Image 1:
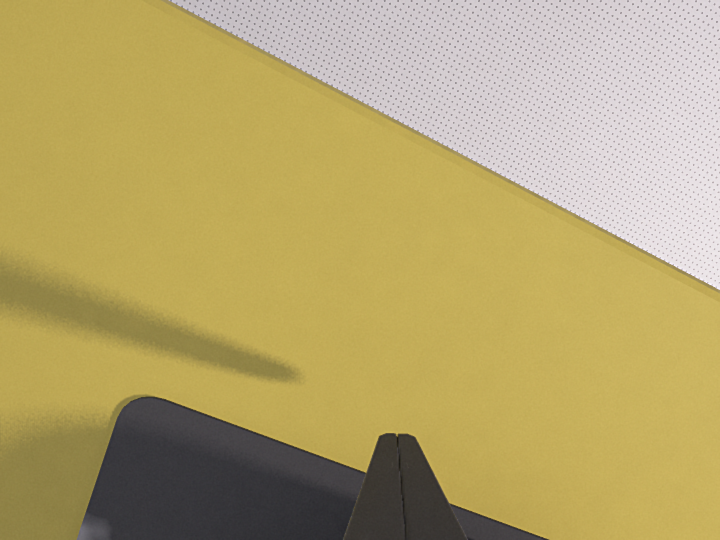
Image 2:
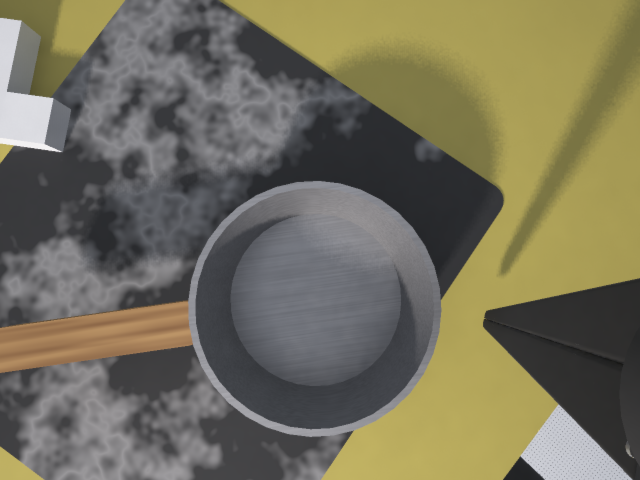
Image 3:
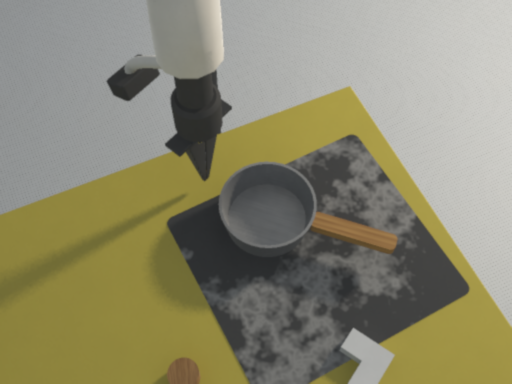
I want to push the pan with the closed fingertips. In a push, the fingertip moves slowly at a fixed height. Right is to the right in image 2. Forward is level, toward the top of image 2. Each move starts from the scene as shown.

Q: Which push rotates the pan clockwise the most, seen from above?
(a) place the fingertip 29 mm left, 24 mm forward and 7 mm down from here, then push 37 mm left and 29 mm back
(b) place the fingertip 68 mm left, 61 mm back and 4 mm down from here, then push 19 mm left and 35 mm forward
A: (a)

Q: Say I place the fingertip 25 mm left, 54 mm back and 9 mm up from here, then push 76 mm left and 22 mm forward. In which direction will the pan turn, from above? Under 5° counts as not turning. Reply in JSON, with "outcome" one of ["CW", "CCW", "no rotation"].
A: {"outcome": "CW"}

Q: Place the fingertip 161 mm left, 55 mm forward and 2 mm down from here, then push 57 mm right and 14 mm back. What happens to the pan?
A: It slides, and turns clockwise by about 20° (seen from above).

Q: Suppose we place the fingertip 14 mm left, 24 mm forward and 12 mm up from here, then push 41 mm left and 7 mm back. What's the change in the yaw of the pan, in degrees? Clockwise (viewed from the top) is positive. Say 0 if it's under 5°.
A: 0

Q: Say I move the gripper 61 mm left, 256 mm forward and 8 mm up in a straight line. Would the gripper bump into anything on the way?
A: No

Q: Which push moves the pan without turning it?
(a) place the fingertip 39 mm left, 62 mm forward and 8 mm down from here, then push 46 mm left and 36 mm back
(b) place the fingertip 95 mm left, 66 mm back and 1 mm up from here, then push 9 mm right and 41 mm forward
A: (a)
